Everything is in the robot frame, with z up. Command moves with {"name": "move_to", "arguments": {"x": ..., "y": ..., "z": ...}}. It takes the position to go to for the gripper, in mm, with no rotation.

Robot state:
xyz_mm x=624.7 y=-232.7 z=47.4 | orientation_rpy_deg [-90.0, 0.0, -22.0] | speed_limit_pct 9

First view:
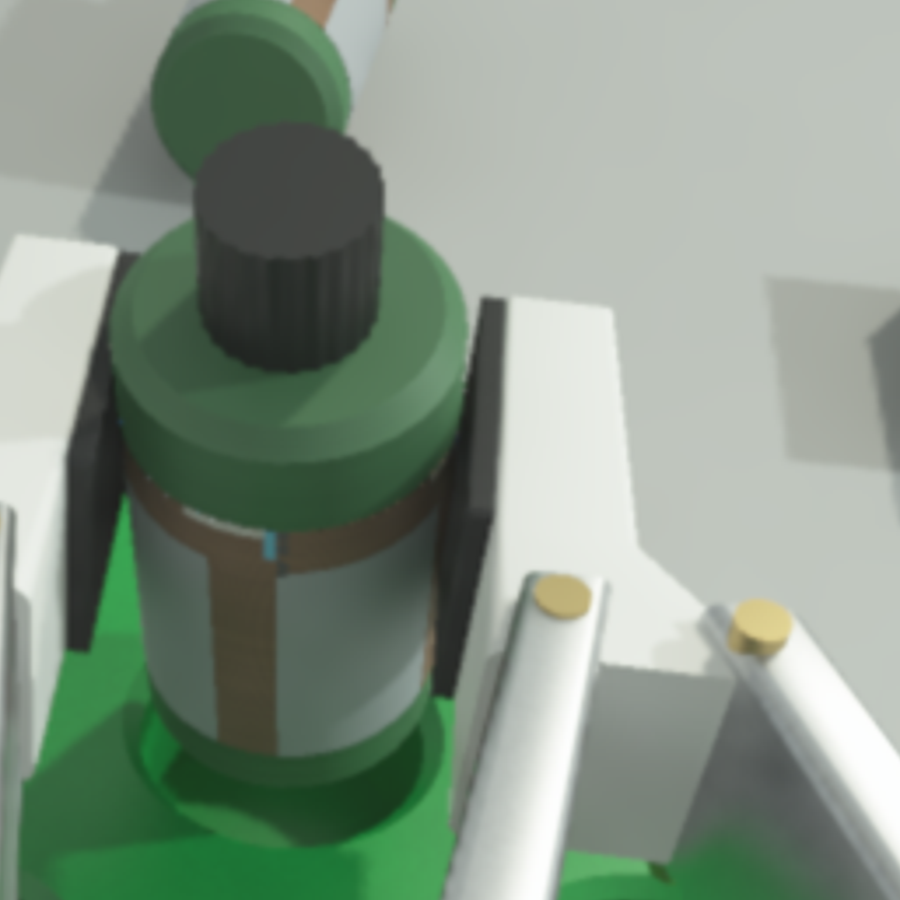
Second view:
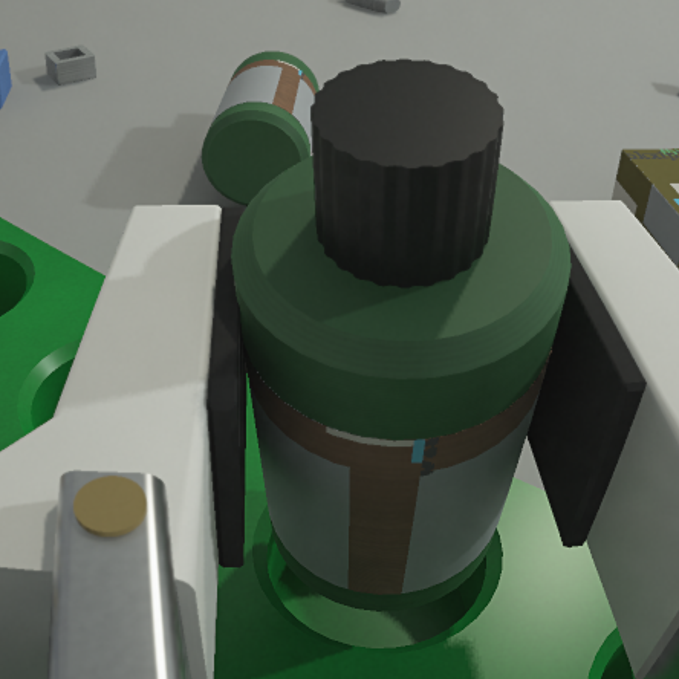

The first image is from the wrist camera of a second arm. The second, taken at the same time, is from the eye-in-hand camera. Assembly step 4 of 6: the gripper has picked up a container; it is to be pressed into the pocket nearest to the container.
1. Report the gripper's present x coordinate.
624.7
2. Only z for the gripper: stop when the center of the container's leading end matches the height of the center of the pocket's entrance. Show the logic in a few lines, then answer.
Now at x=624.7 y=-232.7 z=47.4
Move by x=0.0 y=0.0 z=-7.4
x: 624.7 + 0.0 = 624.7
y: -232.7 + 0.0 = -232.7
z: 47.4 - 7.4 = 40.0
Final answer: {"name": "move_to", "arguments": {"x": 624.7, "y": -232.7, "z": 40.0}}
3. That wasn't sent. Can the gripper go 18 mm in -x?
{"name": "move_to", "arguments": {"x": 606.7, "y": -232.7, "z": 47.4}}
